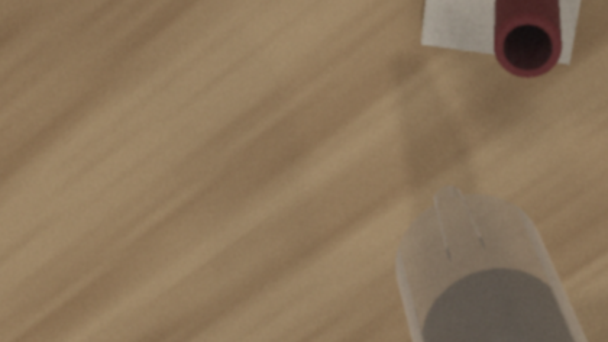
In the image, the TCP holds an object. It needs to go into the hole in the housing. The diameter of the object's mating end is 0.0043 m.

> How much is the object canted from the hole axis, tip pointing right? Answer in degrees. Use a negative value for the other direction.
-10
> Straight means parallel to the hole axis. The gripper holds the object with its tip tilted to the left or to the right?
The tip is tilted to the left.
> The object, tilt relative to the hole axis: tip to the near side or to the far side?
far side
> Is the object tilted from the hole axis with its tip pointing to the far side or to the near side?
far side
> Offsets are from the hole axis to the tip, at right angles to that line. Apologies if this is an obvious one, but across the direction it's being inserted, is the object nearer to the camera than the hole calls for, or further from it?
further
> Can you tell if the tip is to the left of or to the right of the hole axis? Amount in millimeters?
9.6 mm left
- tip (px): (448, 198)
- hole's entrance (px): (527, 47)
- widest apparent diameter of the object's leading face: 29 px
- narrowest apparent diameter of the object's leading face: 26 px
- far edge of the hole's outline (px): (526, 70)
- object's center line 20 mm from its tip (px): (474, 275)
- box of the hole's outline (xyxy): [502, 24, 552, 70]
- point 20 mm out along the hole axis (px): (529, 113)
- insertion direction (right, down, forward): [-0.03, -0.54, 0.84]
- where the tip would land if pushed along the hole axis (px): (456, 94)
